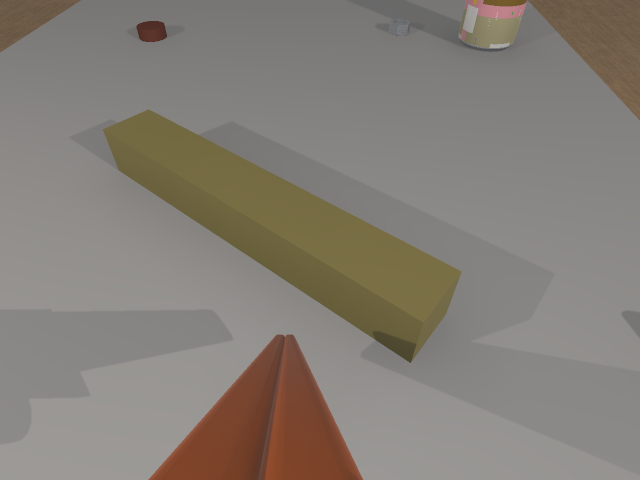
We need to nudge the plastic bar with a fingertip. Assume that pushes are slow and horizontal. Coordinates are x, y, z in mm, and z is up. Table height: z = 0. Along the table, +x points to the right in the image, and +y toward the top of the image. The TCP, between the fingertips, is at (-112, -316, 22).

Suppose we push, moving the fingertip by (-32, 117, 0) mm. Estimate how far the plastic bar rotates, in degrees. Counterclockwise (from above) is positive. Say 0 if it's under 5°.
0

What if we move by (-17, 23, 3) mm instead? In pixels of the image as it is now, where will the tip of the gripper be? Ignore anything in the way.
(245, 291)
